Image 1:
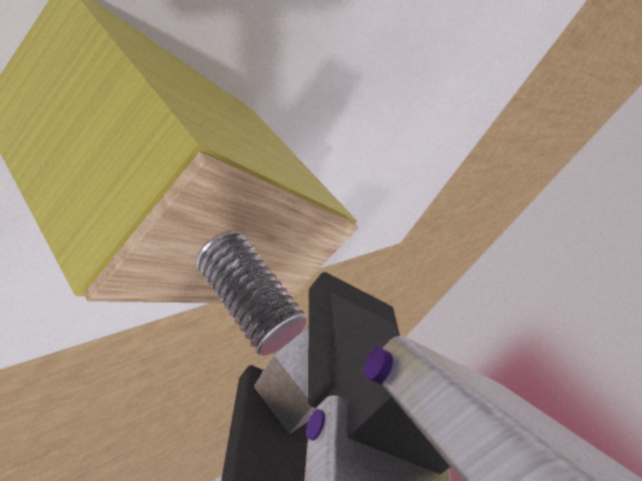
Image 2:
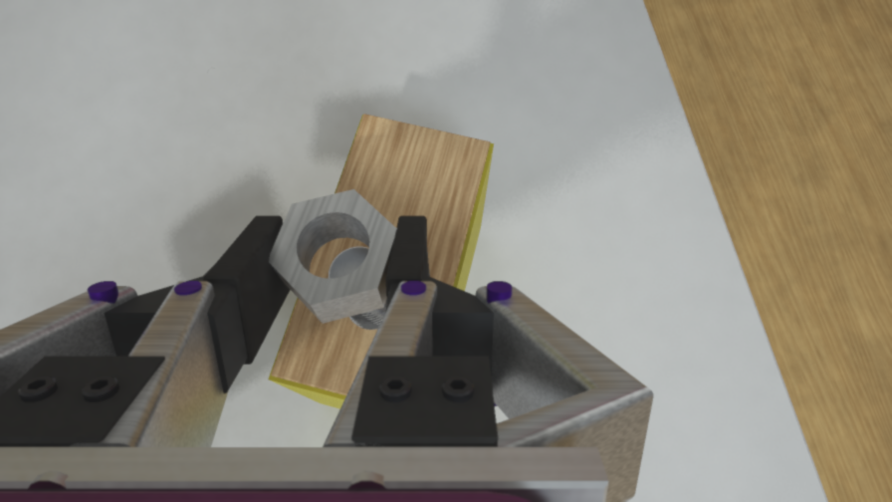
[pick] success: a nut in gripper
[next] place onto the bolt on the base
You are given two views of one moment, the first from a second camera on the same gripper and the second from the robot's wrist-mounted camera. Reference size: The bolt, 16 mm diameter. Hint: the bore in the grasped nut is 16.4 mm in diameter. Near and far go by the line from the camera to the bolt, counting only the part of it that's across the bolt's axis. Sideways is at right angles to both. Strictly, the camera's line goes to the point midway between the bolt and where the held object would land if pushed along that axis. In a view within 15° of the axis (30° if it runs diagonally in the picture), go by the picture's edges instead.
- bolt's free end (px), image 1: [284, 336]
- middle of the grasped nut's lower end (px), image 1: [302, 345]
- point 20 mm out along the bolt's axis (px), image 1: [332, 402]
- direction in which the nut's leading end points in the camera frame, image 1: [-0.64, -0.69, 0.34]
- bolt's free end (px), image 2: [358, 274]
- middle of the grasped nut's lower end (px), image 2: [343, 267]
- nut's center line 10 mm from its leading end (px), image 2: [335, 251]
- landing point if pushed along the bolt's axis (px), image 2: [346, 274]
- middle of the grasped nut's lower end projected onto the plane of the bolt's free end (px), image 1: [290, 329]

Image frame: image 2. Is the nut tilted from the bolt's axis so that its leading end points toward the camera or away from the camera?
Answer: toward

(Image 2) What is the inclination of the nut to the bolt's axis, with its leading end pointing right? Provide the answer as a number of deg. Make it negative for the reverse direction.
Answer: -2

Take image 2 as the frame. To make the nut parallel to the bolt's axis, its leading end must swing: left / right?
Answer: right

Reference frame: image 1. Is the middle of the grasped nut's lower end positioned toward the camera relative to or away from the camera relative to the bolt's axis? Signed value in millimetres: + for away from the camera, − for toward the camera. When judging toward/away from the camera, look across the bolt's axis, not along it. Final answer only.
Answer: -1.9

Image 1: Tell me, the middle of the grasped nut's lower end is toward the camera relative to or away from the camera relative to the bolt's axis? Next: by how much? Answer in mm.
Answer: toward, 1.9 mm

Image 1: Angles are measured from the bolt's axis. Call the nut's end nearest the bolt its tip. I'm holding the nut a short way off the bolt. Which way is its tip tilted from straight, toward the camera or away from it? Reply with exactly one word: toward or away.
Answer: toward

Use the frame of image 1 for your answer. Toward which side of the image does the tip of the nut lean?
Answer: Left

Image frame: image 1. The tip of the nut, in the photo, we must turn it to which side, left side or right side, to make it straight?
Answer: right
